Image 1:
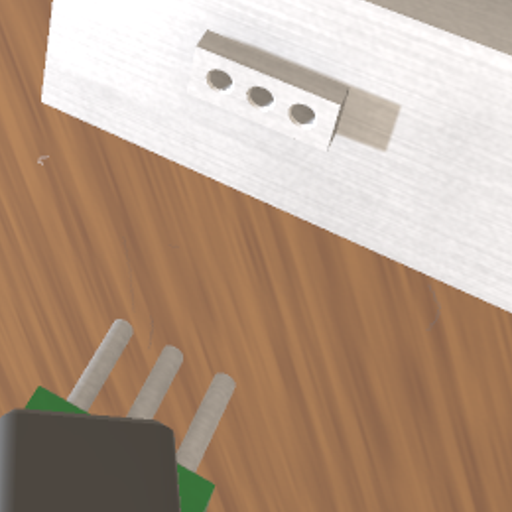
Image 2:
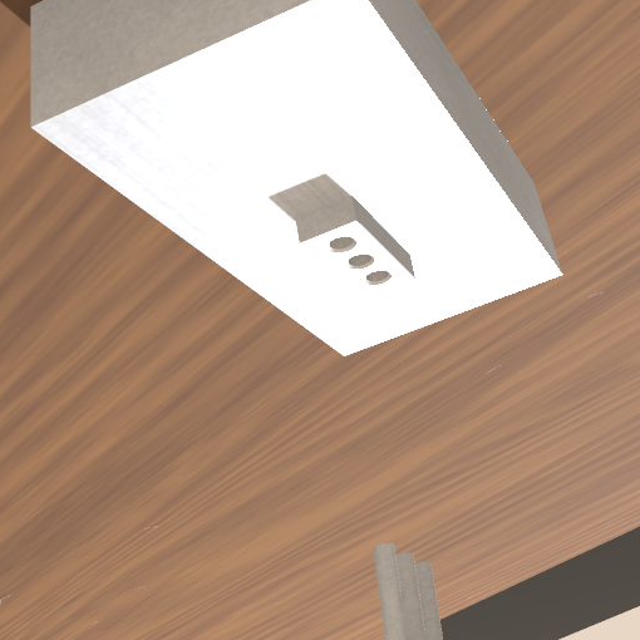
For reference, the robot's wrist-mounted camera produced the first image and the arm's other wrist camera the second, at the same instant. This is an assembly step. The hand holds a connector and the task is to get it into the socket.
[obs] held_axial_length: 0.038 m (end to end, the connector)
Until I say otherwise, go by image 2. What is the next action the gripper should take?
Tilt the connector's tail end 2° right, pivoting on its tip. Shift the connector 1.4 mm right and 4.4 mm farther from the camera. Then slide it straight in.
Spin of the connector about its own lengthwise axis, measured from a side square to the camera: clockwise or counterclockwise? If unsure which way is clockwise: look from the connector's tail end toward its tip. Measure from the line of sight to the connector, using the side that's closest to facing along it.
Counterclockwise
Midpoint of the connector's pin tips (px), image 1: (173, 354)
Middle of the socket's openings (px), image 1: (260, 98)
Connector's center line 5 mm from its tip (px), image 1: (151, 395)
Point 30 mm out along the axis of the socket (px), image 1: (154, 282)
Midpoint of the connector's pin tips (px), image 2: (403, 555)
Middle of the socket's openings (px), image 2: (360, 261)
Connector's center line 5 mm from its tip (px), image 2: (411, 608)
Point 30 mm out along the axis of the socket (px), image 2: (407, 505)
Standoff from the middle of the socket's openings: 36.1 mm
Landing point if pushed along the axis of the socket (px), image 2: (345, 245)
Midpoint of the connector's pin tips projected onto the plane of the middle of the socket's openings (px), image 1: (298, 116)
